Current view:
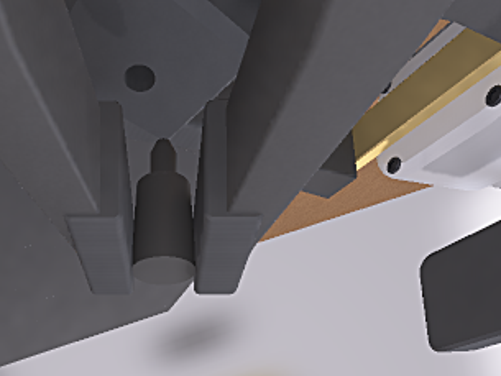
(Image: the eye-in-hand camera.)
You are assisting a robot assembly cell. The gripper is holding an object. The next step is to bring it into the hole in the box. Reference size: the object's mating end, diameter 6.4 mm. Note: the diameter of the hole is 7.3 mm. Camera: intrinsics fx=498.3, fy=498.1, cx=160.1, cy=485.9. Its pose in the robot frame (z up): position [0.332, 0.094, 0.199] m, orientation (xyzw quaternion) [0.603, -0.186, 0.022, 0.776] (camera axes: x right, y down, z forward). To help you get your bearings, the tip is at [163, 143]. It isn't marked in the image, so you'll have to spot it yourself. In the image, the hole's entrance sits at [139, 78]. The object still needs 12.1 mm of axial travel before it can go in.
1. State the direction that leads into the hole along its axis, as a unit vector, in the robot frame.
[0.24, -0.32, -0.92]

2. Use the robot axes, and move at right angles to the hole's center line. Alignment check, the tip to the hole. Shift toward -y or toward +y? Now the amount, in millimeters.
5.3 mm +y

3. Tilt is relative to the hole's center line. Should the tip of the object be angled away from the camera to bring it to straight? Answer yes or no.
yes

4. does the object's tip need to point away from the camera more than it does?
yes

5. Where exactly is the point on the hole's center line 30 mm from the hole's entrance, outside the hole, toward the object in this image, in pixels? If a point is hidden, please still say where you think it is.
[139, 204]

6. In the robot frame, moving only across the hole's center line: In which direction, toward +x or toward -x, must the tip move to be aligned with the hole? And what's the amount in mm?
3.8 mm -x

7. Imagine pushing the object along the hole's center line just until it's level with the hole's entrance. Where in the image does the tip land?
[163, 95]

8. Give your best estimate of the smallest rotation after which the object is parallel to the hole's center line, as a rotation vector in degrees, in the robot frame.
[-3, 0, -1]

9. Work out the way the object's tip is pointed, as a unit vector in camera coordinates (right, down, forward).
[0.00, -1.00, 0.01]

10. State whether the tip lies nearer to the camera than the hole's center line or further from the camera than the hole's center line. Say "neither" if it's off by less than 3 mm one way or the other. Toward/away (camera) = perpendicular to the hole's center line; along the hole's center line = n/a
further

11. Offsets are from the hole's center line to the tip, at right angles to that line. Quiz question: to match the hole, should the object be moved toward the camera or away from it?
Toward it

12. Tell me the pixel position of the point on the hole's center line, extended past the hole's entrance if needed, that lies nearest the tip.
[139, 128]

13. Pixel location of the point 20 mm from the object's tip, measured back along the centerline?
[163, 227]
